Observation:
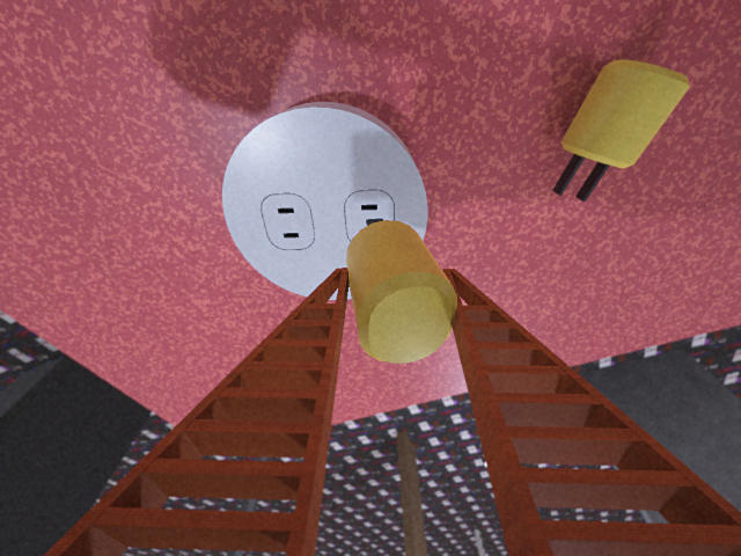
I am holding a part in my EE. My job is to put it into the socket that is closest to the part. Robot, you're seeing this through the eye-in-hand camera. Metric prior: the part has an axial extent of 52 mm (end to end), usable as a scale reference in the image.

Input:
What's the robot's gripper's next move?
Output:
Tilt the part's rear end 10 deg left, pivoting on its tip. Shift the part 1.7 mm left and 5.9 mm away from the camera. Then guide it straight in.
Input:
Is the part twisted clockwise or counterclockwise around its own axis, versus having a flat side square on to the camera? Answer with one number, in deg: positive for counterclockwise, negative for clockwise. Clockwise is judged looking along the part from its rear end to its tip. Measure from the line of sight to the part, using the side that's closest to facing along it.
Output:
-19
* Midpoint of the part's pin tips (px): (374, 235)
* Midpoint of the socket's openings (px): (369, 220)
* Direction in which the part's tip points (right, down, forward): [-0.17, -0.56, 0.81]
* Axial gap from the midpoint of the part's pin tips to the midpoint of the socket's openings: 27.1 mm
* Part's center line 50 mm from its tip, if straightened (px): (375, 326)
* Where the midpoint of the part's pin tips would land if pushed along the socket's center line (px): (373, 208)
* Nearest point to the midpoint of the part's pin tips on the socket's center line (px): (369, 248)
